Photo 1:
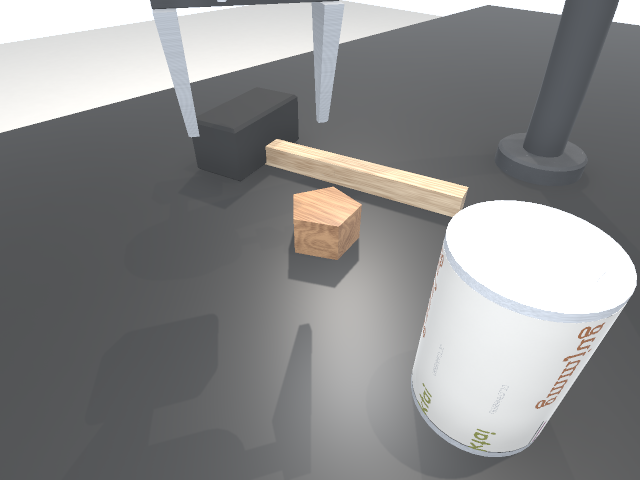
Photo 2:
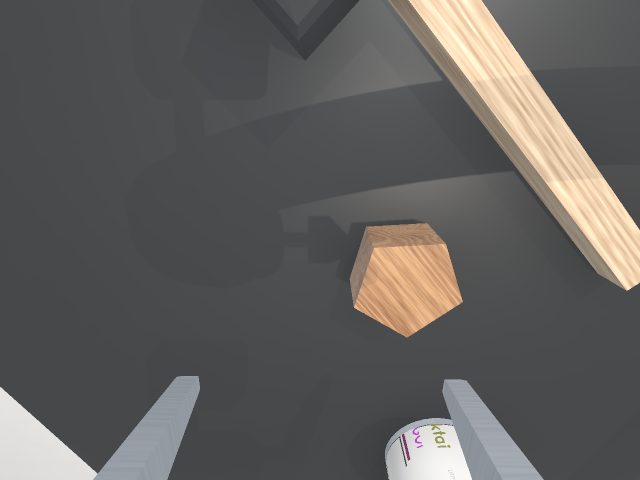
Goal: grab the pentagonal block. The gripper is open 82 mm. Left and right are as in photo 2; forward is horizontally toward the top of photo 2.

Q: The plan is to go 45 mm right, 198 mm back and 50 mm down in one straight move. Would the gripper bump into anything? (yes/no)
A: yes
